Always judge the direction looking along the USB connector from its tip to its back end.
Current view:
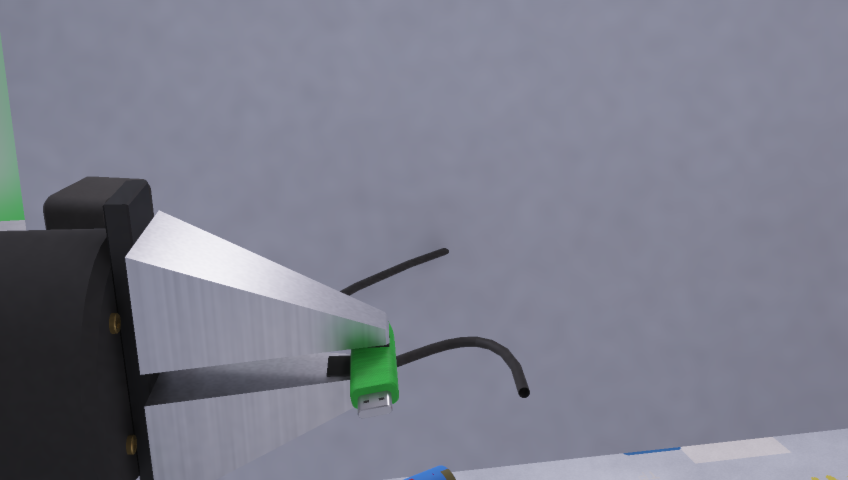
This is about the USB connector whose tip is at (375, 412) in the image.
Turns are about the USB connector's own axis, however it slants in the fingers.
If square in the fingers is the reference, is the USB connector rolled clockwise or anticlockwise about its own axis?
anticlockwise
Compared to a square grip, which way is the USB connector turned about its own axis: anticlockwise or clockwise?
anticlockwise
